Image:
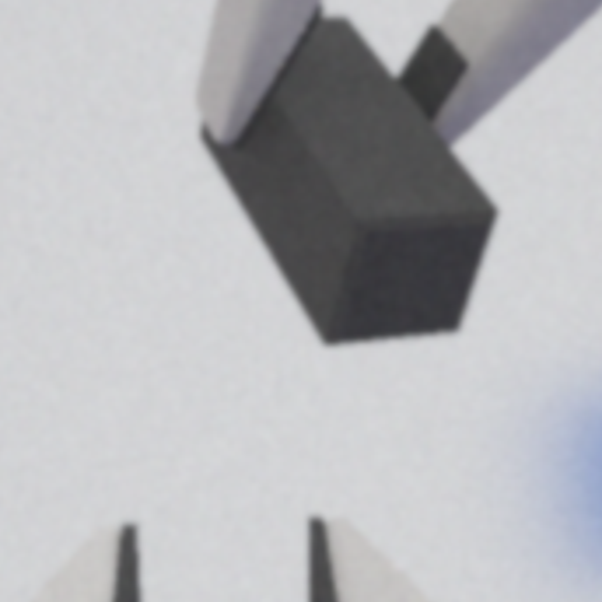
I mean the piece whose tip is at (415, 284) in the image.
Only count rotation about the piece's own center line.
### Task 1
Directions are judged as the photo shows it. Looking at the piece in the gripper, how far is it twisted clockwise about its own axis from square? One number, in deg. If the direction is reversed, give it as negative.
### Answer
-20
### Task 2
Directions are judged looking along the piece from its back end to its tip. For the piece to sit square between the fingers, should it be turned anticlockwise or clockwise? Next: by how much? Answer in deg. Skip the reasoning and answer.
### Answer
anticlockwise, 20°
